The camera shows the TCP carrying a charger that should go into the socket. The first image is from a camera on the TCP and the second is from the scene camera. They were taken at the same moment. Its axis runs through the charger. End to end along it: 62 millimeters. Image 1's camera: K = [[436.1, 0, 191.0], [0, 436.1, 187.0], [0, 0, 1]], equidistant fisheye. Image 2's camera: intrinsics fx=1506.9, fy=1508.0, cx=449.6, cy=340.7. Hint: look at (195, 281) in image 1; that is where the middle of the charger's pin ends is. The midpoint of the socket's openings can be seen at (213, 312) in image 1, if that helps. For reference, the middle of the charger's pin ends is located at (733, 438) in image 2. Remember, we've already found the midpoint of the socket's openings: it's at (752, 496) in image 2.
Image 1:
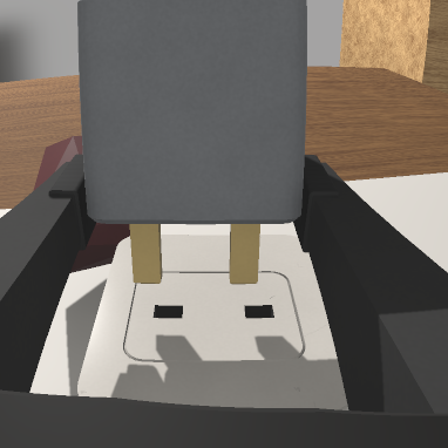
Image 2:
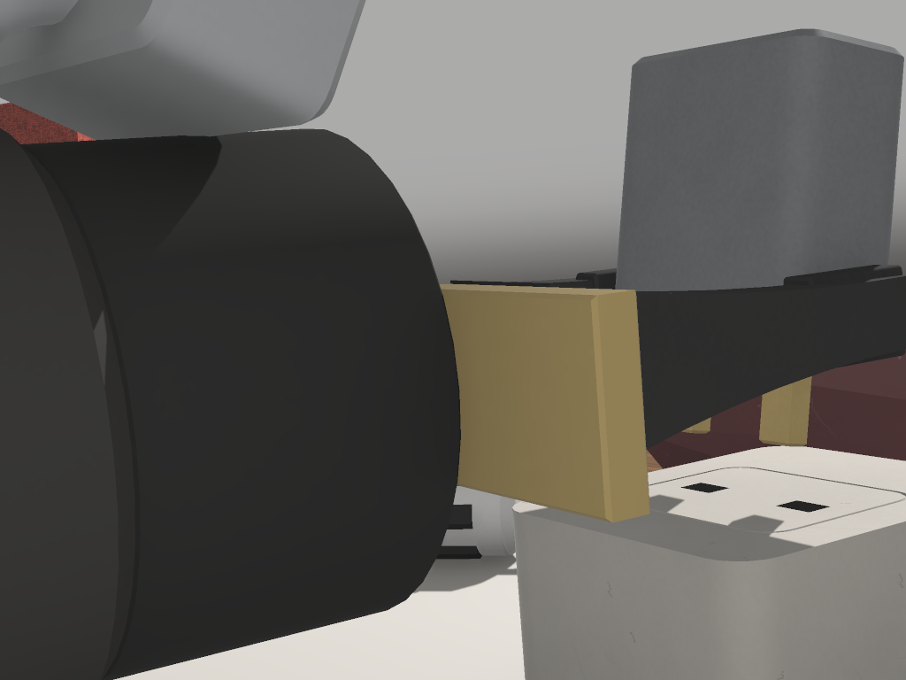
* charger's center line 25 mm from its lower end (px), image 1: (194, 175)
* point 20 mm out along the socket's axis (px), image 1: (215, 243)
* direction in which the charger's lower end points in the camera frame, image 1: [0.01, 0.96, 0.27]
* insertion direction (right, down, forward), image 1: [0.01, 0.90, 0.44]
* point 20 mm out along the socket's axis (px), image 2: (745, 373)
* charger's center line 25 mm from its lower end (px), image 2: (745, 284)
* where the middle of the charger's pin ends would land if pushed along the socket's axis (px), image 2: (736, 492)
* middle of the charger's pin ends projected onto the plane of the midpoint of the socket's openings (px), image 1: (195, 309)
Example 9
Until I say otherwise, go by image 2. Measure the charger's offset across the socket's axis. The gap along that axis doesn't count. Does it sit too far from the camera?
Yes.
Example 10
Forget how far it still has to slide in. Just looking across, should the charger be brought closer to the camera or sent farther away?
closer
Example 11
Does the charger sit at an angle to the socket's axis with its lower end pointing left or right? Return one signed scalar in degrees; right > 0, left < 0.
-7
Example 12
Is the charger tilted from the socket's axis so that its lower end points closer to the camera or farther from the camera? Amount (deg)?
8 deg closer
